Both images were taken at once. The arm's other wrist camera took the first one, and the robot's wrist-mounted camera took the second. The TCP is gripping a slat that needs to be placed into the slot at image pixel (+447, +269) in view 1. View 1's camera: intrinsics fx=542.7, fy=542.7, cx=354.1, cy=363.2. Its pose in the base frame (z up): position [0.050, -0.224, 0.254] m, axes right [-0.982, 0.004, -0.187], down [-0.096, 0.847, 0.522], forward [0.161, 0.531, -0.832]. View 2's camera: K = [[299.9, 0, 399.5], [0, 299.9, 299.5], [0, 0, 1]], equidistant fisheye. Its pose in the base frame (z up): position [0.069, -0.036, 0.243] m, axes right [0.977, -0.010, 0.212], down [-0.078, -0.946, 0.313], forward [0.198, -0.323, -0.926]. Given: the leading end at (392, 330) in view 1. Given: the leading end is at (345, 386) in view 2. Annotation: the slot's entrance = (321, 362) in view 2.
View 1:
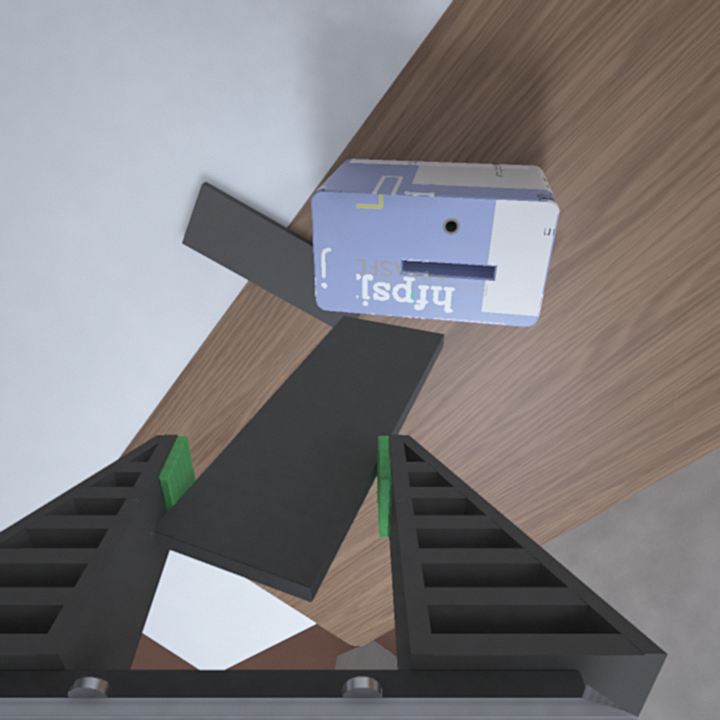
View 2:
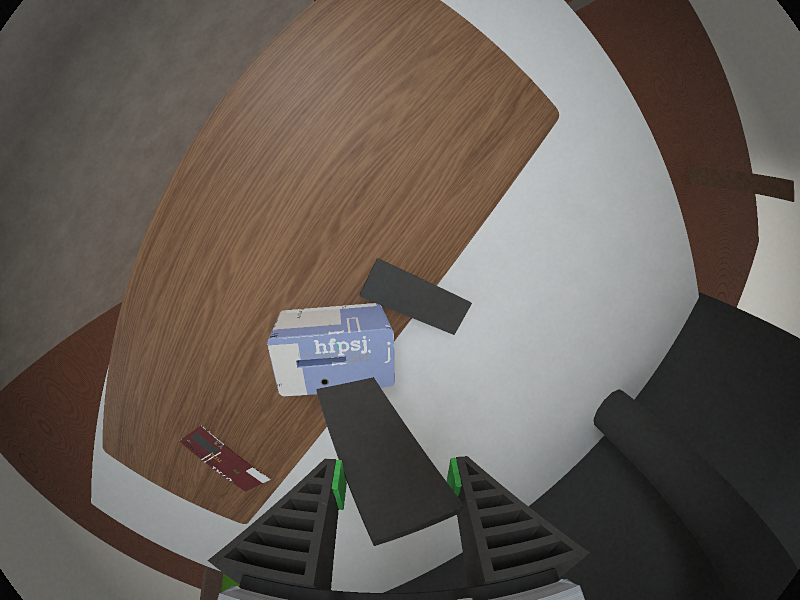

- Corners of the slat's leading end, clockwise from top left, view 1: (343, 315), (444, 333), (443, 346), (344, 327)
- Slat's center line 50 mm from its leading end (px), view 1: (331, 417)
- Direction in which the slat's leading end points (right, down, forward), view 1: [0.37, -0.50, 0.78]
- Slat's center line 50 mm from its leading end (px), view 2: (373, 442)
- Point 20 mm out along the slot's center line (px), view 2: (321, 377)
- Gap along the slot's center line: 0.0412 m
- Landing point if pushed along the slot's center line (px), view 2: (342, 353)
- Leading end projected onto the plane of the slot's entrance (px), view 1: (405, 281)

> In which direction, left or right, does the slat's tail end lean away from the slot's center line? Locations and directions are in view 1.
Left

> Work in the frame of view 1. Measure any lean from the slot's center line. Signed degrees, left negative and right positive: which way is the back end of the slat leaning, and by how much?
-11°

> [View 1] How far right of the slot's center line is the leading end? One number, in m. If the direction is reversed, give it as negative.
-0.0149

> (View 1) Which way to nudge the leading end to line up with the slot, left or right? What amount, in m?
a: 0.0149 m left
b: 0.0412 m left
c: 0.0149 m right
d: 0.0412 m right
c

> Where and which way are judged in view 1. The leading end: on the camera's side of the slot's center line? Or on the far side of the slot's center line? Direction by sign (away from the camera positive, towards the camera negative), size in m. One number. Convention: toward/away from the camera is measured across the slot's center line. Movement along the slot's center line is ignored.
0.0077

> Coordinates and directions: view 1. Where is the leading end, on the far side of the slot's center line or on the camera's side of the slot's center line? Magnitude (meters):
Far side, 0.0077 m

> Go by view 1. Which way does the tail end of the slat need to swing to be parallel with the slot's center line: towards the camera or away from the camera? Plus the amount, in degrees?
Towards, 2°

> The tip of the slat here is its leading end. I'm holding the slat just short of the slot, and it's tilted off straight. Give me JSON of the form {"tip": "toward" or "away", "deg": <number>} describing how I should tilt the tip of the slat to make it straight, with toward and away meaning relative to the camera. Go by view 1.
{"tip": "away", "deg": 2}

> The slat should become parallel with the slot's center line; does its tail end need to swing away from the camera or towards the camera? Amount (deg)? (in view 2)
Away, 1°
